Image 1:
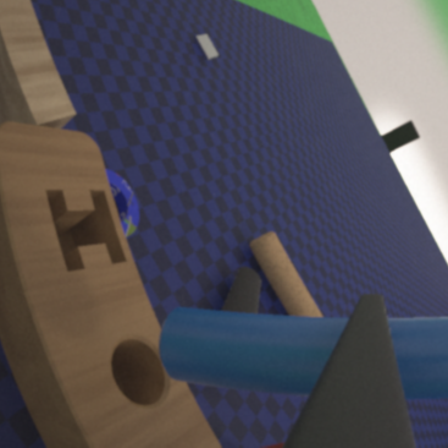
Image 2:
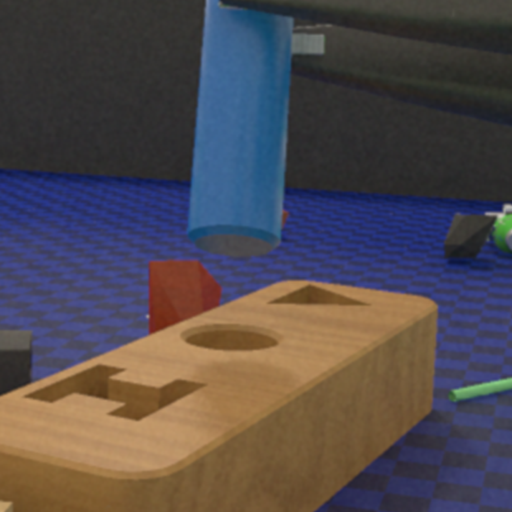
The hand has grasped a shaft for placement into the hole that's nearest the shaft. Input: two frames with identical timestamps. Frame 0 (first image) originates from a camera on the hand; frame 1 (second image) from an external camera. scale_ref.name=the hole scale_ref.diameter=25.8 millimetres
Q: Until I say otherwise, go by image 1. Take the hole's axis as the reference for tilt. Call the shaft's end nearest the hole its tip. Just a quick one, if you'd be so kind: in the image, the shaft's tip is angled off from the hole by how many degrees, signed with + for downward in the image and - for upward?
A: -24°
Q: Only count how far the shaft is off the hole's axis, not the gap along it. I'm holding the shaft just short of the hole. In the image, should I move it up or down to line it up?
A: down
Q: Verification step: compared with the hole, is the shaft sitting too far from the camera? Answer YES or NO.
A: NO
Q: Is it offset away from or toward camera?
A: Toward
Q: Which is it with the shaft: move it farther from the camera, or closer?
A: Move it farther from the camera, 3 mm.
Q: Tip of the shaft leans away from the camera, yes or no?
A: No
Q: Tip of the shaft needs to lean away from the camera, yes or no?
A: Yes
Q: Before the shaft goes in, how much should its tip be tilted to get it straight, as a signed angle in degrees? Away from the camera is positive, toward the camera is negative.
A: +13°
